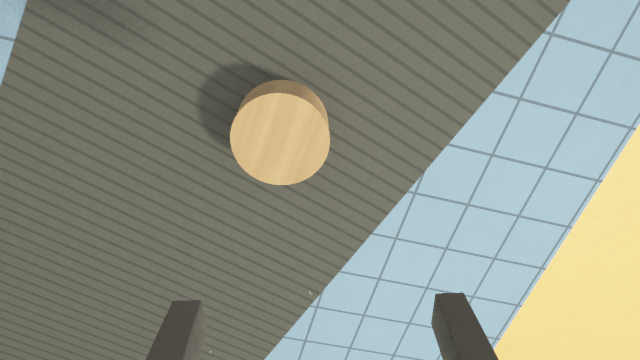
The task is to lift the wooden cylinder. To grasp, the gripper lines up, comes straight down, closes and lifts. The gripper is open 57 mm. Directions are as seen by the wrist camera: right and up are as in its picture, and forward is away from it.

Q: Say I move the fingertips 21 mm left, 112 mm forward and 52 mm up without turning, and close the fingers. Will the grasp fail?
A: No

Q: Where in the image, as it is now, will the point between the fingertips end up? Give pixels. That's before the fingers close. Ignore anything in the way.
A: (279, 143)

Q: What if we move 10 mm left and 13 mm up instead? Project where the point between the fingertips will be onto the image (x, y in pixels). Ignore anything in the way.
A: (278, 260)

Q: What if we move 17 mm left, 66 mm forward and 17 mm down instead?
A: (277, 304)

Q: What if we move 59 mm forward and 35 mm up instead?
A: (319, 176)

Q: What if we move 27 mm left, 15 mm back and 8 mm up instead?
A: (189, 299)
